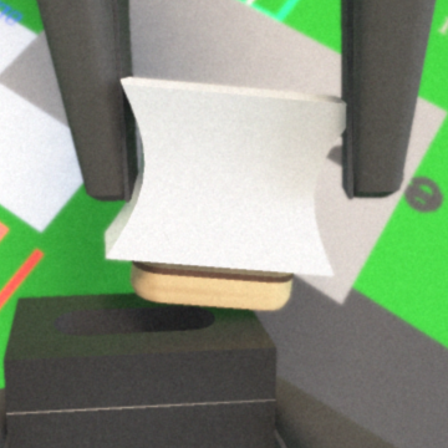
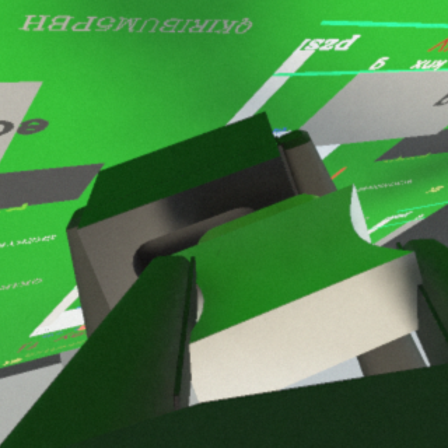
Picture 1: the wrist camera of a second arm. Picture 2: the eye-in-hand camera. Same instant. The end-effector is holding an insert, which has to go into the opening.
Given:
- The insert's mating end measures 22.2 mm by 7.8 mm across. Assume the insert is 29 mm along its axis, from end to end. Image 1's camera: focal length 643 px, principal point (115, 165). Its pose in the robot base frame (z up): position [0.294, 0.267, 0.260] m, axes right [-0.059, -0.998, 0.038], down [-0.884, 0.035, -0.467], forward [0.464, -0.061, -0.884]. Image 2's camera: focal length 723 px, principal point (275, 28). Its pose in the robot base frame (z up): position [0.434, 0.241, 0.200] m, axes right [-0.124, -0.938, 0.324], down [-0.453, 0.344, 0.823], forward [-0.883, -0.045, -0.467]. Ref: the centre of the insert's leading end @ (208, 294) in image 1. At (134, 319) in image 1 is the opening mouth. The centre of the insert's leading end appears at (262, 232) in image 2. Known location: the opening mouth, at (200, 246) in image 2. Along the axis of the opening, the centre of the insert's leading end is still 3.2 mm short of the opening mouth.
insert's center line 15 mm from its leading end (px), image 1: (222, 191)
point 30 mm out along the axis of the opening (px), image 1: (130, 104)
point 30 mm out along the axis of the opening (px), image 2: (201, 361)
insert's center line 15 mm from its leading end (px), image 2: (285, 279)
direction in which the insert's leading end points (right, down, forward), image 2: [-0.22, -0.16, 0.96]
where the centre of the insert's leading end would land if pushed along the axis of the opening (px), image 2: (260, 223)
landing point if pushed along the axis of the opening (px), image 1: (208, 315)
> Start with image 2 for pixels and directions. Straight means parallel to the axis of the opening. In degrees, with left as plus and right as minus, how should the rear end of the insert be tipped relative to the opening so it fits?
+6.7°
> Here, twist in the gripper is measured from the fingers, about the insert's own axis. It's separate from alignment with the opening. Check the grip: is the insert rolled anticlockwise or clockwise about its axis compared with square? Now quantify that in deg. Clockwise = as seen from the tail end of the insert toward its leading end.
14.5° anticlockwise
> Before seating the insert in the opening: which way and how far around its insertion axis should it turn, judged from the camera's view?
counterclockwise 1.8°
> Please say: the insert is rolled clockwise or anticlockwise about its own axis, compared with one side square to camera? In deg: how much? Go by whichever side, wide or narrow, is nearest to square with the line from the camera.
6.5° clockwise
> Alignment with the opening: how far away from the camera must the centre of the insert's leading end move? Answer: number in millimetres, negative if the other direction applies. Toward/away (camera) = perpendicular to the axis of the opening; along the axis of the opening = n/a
2.7
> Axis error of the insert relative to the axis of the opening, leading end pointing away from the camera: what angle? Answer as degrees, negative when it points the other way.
-0.6
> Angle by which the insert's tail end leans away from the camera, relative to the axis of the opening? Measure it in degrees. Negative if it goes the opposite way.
0.6
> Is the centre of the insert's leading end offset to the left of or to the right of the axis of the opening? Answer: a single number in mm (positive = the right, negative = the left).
10.0
